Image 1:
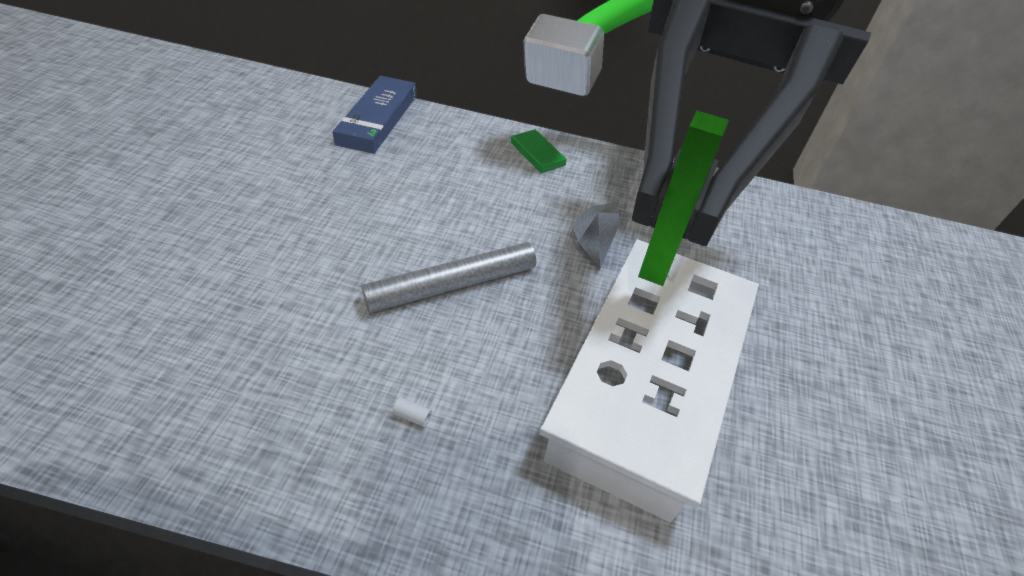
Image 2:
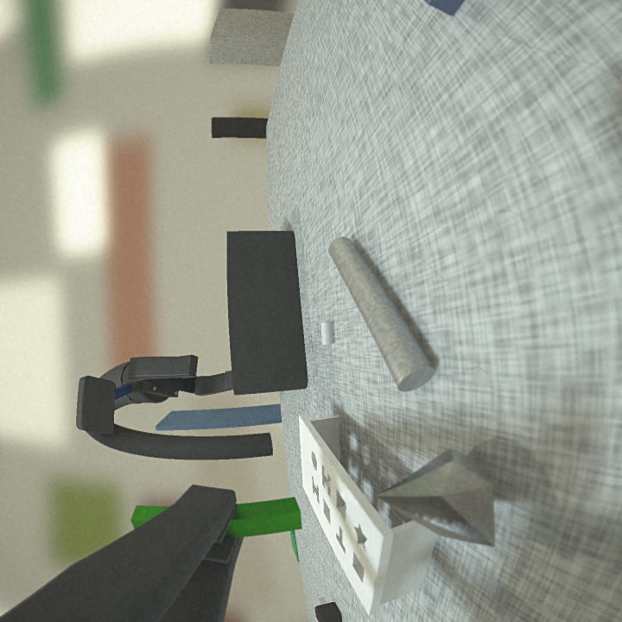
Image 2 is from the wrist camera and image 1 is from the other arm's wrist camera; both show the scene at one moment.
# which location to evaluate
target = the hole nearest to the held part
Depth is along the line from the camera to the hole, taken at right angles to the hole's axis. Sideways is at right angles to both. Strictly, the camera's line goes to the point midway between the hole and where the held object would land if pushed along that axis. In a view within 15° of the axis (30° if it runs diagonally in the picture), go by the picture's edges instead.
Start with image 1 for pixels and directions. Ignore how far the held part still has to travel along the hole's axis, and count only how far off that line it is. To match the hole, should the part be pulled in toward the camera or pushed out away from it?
Pushed out

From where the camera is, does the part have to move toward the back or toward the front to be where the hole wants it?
back
